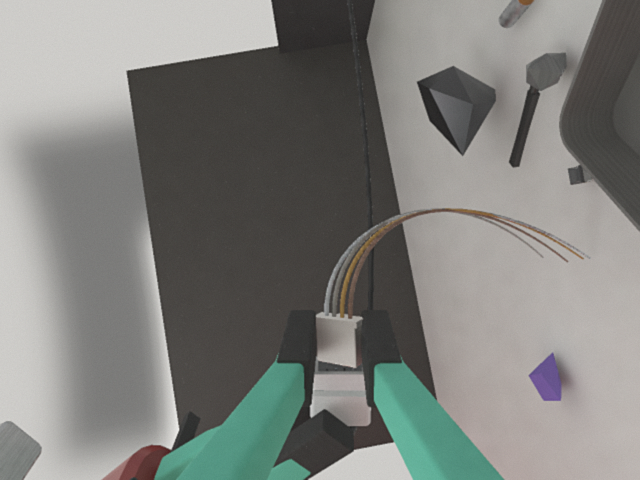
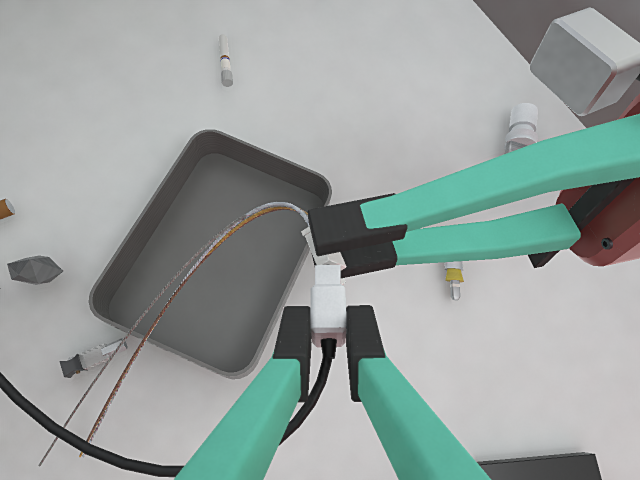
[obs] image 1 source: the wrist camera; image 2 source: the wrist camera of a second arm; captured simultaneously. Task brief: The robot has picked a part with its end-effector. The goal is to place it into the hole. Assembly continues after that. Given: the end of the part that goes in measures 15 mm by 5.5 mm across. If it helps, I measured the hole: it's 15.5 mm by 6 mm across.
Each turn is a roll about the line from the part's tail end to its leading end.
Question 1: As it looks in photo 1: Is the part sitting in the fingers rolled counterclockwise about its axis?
no
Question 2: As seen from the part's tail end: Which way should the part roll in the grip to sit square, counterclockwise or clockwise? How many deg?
counterclockwise, 30°
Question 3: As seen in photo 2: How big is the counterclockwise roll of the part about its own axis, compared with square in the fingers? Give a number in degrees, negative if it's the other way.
30
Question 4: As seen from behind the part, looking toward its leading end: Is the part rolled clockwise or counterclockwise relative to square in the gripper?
clockwise
